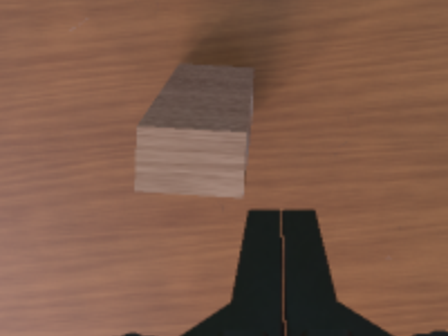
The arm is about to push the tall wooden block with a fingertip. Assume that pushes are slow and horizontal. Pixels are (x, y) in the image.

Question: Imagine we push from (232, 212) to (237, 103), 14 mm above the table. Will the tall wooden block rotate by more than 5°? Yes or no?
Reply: Yes
